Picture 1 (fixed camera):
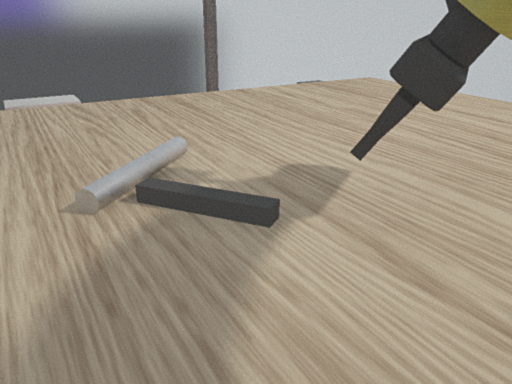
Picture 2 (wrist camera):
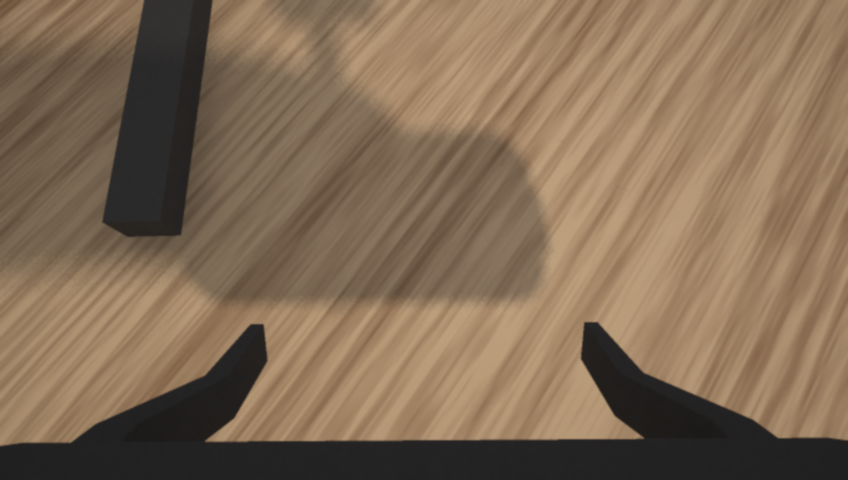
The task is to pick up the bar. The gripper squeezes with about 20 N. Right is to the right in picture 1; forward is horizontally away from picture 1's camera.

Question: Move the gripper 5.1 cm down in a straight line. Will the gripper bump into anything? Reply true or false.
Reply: true
